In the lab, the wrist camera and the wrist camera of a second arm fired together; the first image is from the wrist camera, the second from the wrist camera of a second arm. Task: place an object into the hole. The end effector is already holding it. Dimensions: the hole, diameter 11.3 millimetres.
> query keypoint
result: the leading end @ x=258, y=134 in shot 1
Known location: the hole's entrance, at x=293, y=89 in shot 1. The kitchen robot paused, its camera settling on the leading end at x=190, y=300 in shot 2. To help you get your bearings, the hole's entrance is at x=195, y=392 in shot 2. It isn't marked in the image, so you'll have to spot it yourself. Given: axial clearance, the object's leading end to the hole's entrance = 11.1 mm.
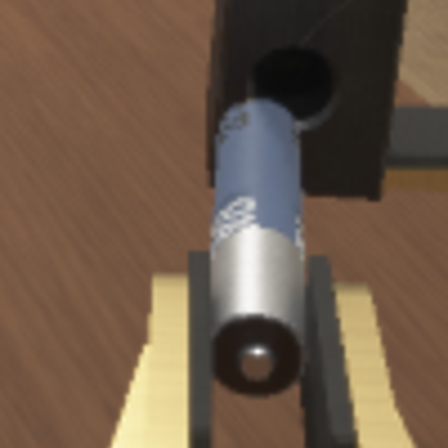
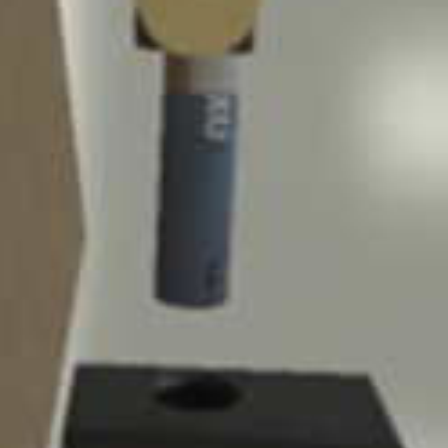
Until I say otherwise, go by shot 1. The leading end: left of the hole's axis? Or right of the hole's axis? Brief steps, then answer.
Leading end at x=258, y=134, hole at x=293, y=89
Gap along the axis ≈ 11.1 mm
Pushed straight in, it lands at x=255, y=93
Its miss has a component of 38.8 px left
Scale that way ≈ 7.25 px/mm
Offset = 38.8 / 7.25 = 5.4 mm
=> Left
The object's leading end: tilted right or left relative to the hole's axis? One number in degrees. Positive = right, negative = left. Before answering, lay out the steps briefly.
Leading end at x=258, y=134
30 mm back along its center line: x=257, y=273
If it were straight, that would be at x=270, y=275
The difference has a component of 13.1 px left
At about 9.03 px/mm, that's 13.1 / 9.03 = 1.5 mm
Its rear end leans asin(1.5 / 30) = 3° that way, so its leading end points right
=> +3
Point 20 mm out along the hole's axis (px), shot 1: x=304, y=167
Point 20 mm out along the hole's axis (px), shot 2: x=202, y=247
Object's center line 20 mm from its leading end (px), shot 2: x=197, y=155
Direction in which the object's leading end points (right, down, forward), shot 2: [-0.05, 0.99, 0.11]
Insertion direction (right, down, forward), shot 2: [-0.04, 0.99, 0.16]
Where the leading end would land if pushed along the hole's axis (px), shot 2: x=186, y=377
